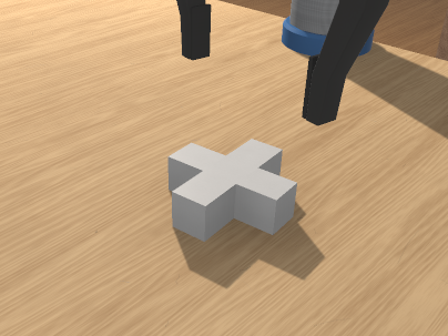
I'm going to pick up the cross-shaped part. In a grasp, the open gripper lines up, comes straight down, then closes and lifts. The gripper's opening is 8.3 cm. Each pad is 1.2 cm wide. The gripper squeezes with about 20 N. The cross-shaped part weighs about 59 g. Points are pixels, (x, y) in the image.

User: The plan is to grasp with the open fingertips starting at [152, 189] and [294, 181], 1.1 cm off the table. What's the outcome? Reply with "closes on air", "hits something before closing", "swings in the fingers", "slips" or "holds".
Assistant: holds
